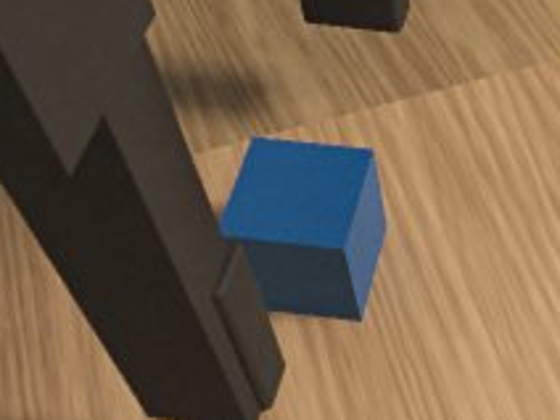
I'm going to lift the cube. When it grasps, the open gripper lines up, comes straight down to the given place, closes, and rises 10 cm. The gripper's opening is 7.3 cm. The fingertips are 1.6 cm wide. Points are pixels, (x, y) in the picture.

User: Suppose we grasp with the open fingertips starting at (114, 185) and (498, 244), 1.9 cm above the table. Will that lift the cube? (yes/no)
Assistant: yes
